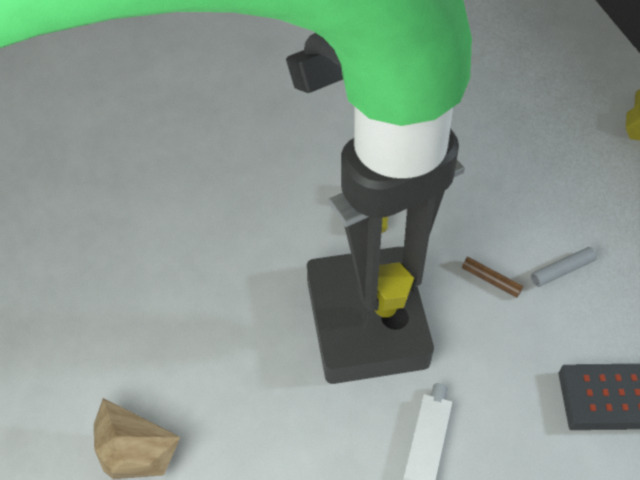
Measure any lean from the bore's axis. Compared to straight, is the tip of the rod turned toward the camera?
No

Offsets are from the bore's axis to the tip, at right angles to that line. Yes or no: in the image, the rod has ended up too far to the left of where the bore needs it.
Yes

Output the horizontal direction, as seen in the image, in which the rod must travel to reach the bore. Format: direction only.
right

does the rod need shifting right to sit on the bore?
yes

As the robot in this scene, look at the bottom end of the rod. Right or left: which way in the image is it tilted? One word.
left

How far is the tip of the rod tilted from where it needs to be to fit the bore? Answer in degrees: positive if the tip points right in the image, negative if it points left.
-4°
